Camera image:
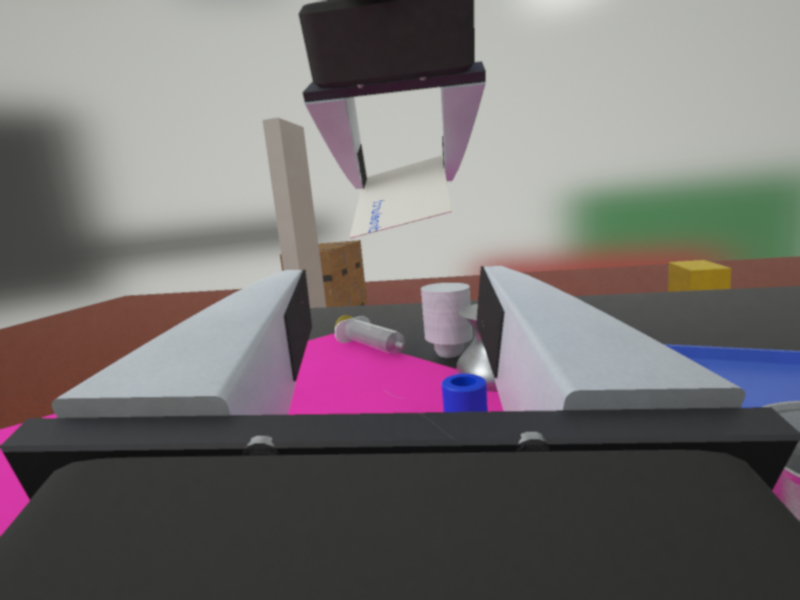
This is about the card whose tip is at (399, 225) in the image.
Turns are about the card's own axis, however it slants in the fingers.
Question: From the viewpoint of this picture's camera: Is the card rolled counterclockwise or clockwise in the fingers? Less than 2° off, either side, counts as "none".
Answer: counterclockwise
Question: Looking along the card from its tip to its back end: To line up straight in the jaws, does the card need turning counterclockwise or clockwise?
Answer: clockwise
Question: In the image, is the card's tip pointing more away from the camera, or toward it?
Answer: toward
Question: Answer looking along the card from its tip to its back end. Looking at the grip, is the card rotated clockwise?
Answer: no
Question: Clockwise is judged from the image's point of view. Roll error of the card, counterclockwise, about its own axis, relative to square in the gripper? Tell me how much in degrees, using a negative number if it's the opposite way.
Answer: 10
